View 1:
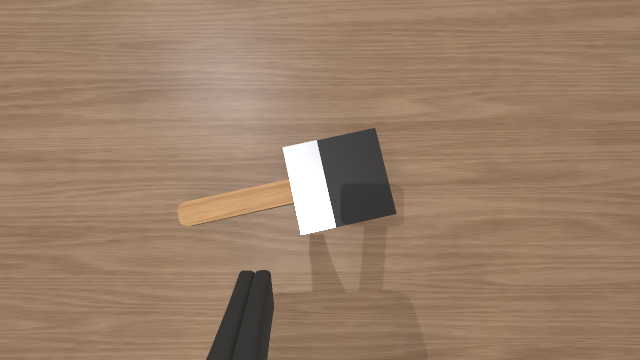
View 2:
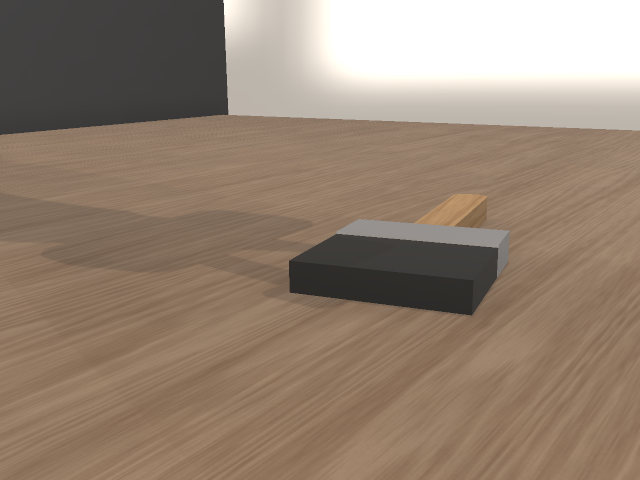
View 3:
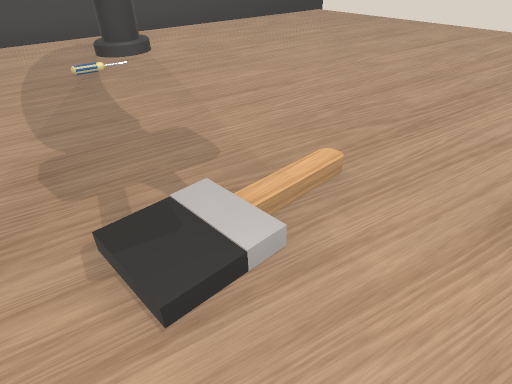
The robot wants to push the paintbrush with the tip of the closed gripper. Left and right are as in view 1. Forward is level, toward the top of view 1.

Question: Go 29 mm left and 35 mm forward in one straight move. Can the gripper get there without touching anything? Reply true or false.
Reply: true
